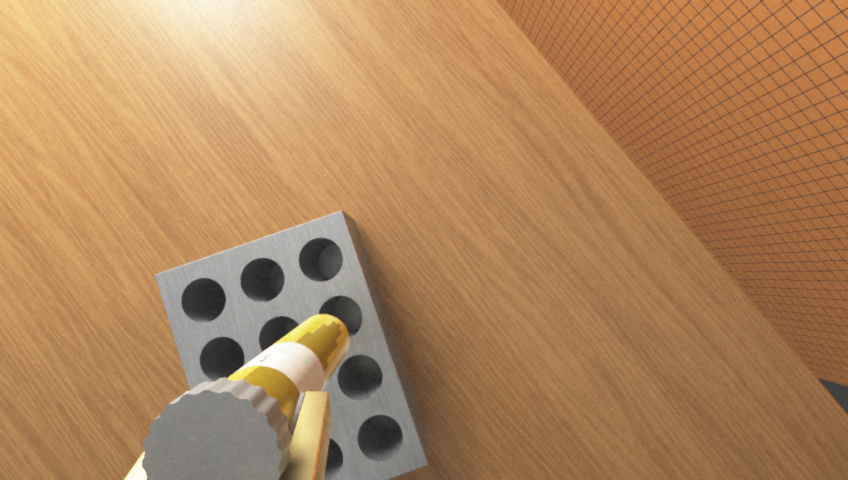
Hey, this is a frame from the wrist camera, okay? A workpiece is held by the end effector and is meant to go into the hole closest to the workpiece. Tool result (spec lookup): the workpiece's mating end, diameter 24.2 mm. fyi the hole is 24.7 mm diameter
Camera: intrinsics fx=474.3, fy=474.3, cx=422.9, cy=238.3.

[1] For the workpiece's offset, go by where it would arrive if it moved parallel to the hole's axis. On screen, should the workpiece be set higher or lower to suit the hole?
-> higher
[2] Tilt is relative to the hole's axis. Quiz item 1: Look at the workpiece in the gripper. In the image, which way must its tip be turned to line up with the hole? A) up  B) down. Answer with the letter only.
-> B
